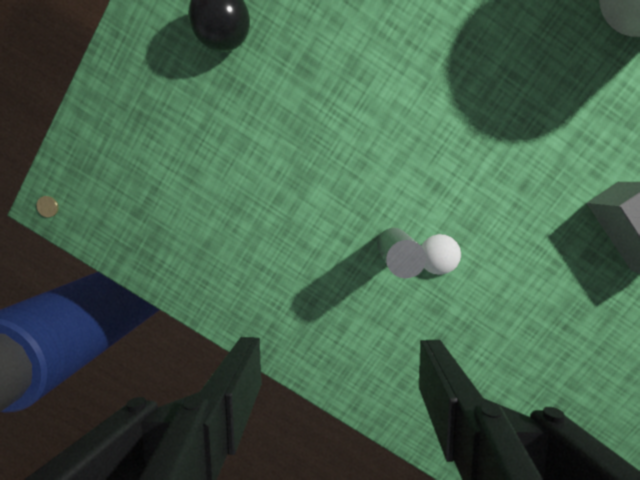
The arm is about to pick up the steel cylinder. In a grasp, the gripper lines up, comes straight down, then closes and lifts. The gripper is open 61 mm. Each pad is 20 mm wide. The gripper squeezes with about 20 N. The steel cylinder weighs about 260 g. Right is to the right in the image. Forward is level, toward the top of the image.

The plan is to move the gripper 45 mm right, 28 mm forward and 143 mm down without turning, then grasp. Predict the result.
It's held firmly, and lifts cleanly.
